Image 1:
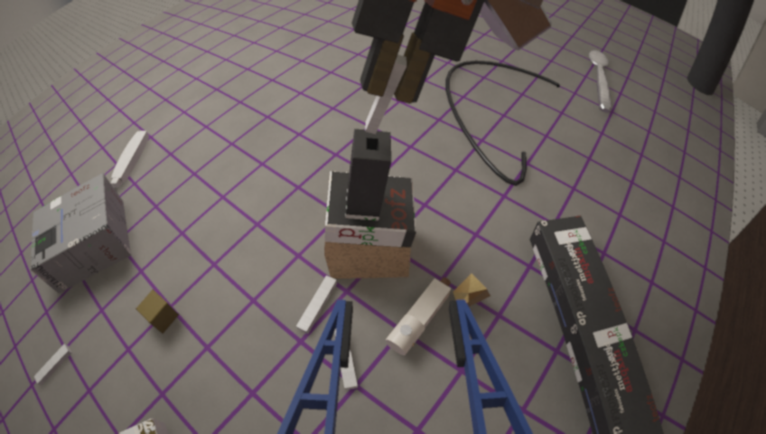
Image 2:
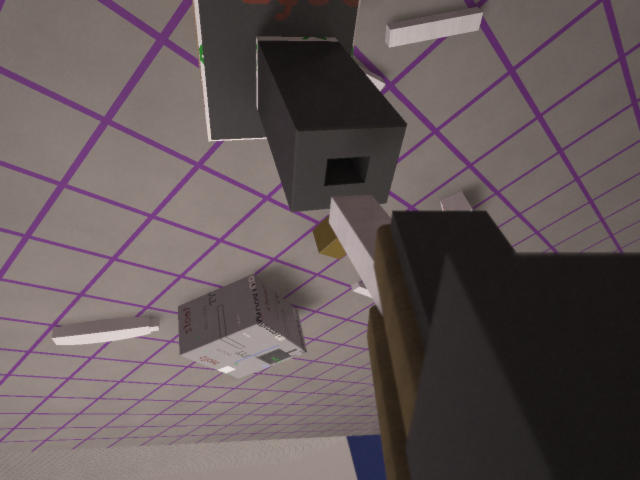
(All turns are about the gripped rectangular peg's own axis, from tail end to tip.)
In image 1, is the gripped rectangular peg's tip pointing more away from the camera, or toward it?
away
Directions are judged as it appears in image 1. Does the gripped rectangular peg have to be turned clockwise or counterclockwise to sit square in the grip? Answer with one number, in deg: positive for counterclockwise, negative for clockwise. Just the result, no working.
+5
